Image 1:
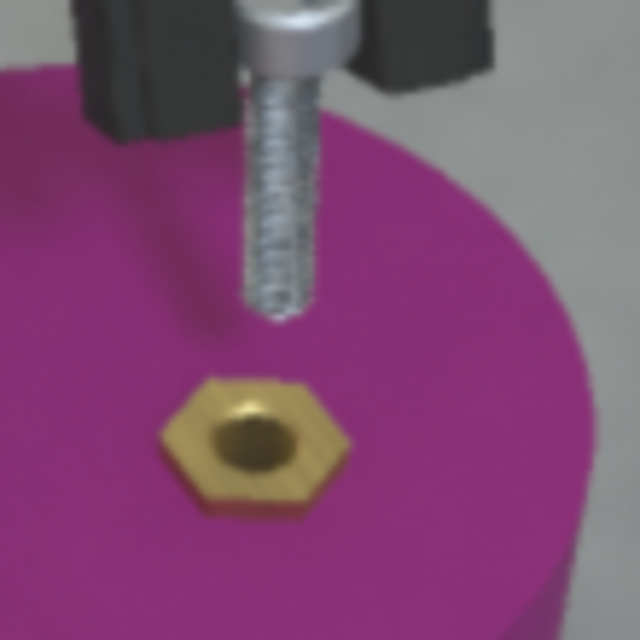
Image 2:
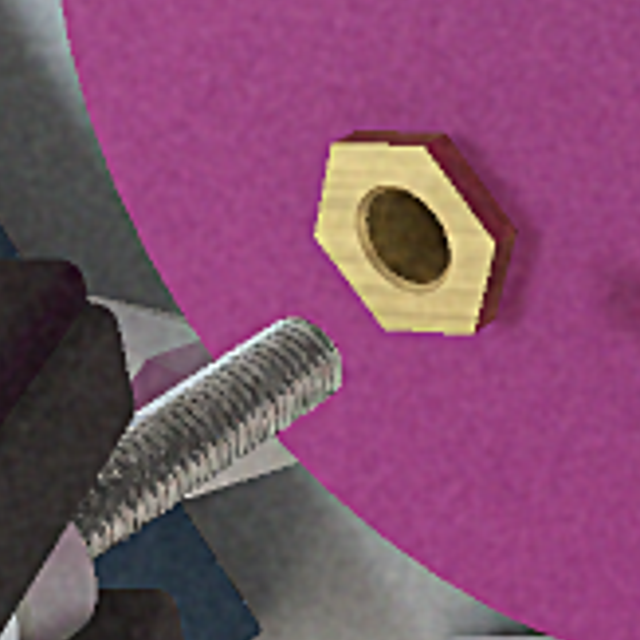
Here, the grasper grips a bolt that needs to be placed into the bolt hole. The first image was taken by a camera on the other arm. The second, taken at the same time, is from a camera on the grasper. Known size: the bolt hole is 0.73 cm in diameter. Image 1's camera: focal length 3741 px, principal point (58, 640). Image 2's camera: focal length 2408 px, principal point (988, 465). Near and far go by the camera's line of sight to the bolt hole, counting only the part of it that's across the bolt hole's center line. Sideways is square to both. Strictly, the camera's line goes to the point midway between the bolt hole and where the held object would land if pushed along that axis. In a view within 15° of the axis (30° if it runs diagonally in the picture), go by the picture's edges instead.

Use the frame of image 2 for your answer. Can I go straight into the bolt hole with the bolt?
Not yet. Swing the bolt's back end 3.0° away from the camera, pivoting on its tip. Move the bolt 3 mm up in the image and 1 mm away from the camera. Then slide it straight in.
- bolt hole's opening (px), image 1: (255, 439)
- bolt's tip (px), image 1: (277, 296)
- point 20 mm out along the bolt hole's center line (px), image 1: (270, 267)
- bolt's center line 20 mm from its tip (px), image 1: (284, 106)
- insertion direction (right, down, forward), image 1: [-0.03, 0.67, 0.75]
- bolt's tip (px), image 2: (308, 356)
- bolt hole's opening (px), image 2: (403, 240)
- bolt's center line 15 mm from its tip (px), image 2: (157, 456)
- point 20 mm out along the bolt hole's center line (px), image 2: (211, 361)
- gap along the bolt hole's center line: 14 mm
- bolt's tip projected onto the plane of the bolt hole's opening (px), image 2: (435, 272)
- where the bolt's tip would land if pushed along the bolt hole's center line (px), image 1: (266, 414)
